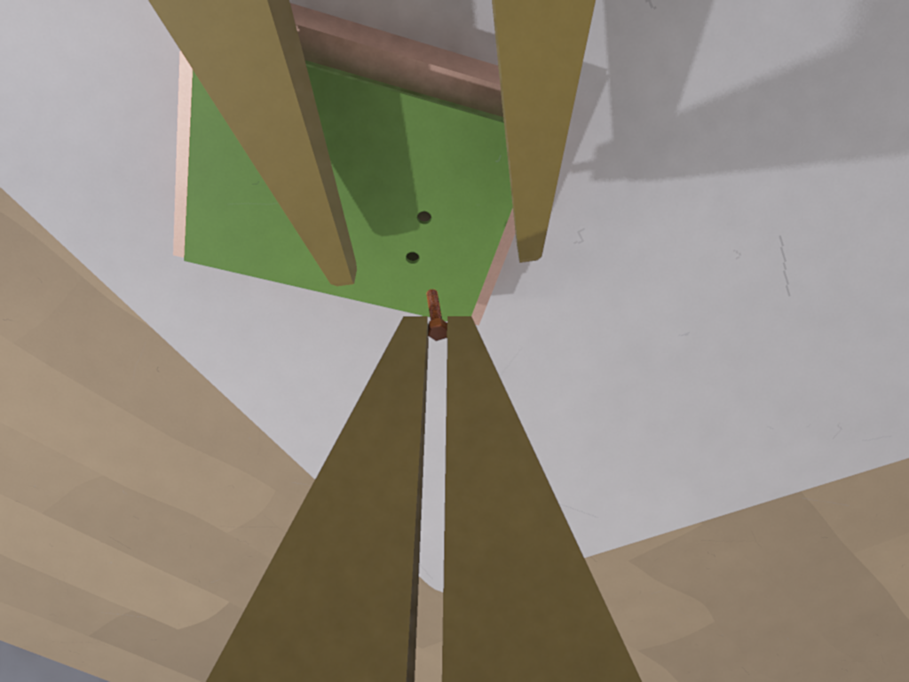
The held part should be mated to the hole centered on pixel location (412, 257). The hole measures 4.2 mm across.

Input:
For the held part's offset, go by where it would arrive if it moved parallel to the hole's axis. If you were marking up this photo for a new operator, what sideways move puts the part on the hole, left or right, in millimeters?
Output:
Left, 6.0 mm
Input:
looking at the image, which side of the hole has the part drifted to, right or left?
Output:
right
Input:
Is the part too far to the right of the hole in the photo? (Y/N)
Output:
Y
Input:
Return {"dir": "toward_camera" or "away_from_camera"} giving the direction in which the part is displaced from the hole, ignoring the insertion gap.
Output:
{"dir": "toward_camera"}
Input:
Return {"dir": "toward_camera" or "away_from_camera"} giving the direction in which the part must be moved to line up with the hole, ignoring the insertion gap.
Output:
{"dir": "away_from_camera"}
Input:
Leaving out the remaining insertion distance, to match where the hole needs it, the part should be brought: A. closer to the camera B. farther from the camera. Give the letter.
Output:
B
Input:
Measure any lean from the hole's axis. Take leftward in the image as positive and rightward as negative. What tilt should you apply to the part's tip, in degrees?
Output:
-7°
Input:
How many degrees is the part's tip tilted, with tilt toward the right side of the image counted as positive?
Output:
-7°
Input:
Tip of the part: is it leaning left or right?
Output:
Left.
